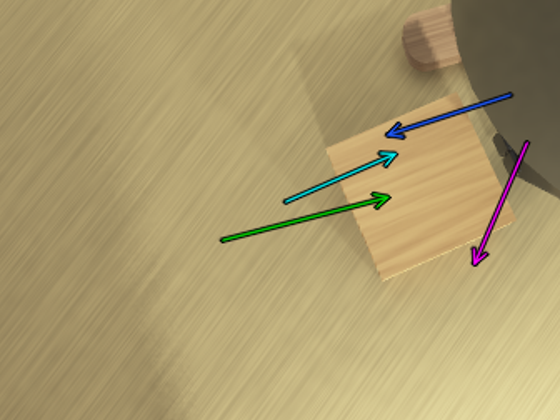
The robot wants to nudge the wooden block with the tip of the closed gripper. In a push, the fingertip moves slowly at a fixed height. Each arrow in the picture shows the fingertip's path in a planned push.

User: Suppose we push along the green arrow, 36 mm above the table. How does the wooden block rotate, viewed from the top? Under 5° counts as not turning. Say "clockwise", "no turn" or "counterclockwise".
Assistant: no turn

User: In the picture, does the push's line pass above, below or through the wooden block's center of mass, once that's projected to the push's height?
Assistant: Through it

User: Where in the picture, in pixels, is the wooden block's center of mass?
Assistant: (417, 192)

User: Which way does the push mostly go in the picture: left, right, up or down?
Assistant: right

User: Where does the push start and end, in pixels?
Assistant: From (222, 240) to (387, 197)
